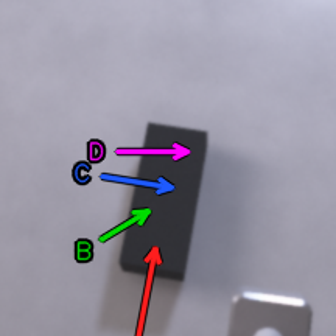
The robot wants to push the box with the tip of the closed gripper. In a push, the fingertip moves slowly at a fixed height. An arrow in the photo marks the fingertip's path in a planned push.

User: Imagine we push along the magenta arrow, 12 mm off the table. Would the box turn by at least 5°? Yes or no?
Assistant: Yes
